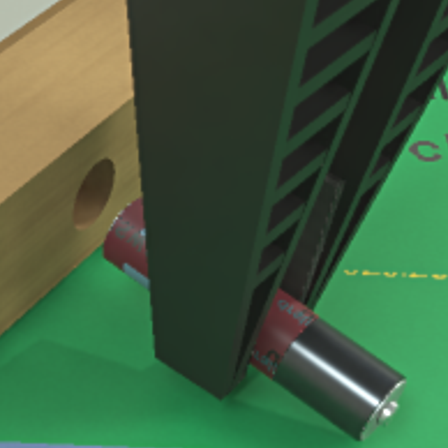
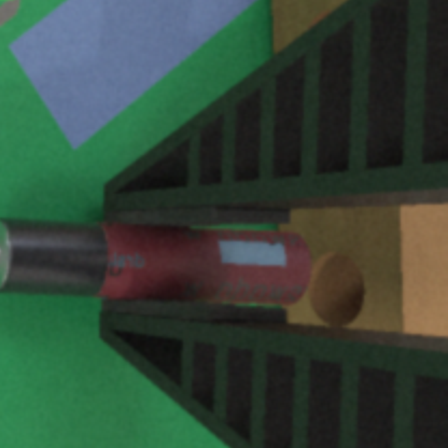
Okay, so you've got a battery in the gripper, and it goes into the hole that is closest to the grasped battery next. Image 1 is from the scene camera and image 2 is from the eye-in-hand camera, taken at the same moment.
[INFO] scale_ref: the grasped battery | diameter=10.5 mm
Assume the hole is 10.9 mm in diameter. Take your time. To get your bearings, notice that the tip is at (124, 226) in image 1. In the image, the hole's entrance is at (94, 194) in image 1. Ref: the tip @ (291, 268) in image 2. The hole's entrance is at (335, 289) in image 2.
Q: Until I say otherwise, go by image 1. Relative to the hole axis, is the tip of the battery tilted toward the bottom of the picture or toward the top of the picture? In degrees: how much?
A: Up, 10°

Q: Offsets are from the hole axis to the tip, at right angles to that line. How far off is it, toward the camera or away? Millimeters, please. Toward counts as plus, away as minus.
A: +2.4 mm

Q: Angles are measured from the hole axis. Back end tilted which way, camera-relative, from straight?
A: Away from the camera.

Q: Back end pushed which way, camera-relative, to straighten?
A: Toward the camera.

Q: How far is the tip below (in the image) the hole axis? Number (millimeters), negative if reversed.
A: 2.4
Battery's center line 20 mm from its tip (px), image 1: (237, 307)
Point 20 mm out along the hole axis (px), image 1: (215, 248)
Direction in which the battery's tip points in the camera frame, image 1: [-0.75, -0.58, 0.32]
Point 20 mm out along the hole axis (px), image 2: (219, 297)
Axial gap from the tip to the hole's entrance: 7.4 mm
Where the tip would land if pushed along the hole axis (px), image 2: (333, 266)
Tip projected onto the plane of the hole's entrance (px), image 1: (80, 206)

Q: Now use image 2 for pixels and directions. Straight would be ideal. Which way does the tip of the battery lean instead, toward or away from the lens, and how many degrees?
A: Toward the lens, 9°

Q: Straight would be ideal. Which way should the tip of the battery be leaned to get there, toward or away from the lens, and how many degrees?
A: Away from the lens, 9°

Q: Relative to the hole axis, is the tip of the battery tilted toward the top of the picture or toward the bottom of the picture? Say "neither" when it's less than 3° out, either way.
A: Down

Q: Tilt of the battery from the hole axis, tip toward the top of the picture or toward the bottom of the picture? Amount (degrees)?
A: Down, 6°
